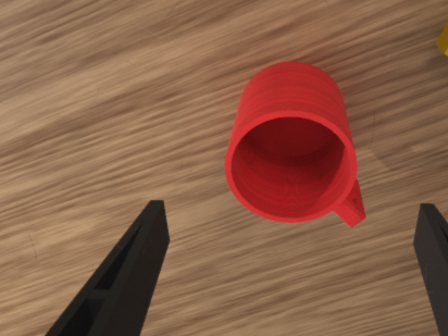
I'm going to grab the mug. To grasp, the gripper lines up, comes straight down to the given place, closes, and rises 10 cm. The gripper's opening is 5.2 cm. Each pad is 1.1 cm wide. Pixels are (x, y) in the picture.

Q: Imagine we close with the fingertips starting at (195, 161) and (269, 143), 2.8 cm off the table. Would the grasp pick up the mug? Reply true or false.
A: true
